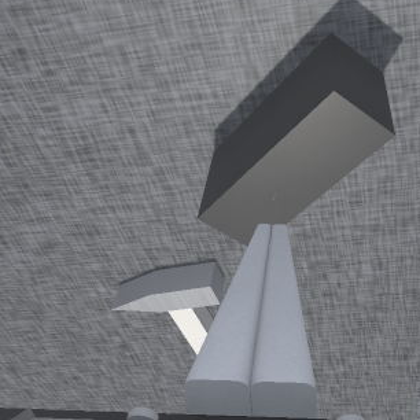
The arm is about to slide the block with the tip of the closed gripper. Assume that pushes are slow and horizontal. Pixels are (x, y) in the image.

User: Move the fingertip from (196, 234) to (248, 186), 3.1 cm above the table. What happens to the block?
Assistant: It slides along with almost no turn.
